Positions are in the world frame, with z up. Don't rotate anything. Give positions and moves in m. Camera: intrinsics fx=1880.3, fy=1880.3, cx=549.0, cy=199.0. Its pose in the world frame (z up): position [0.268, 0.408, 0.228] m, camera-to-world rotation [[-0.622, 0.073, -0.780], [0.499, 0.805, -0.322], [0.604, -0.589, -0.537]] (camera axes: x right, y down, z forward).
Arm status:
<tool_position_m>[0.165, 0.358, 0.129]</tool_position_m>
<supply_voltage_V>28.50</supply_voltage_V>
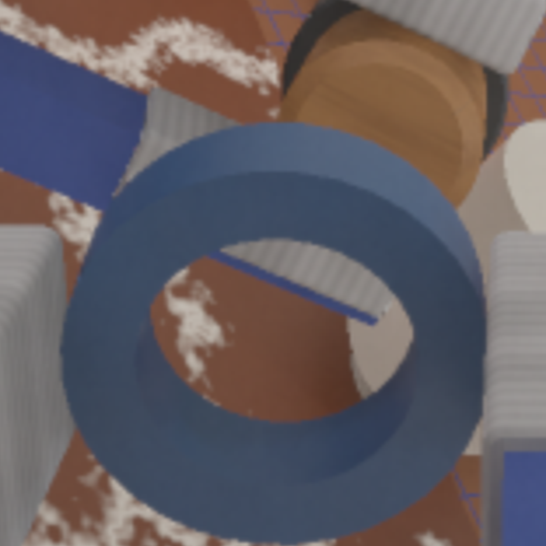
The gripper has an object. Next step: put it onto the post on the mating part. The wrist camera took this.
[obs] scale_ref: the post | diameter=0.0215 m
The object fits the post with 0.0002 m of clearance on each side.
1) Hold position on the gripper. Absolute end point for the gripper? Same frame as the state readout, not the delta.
[0.165, 0.358, 0.129]
